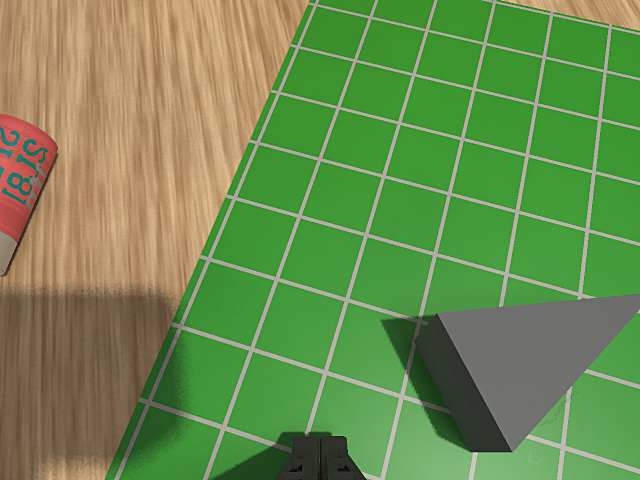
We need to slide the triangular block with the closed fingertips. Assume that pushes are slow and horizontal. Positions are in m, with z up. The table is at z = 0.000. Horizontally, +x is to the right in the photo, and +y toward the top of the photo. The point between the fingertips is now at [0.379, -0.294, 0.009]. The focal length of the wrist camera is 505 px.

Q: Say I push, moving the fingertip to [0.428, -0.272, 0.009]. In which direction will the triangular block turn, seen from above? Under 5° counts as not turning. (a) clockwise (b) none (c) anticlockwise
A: b
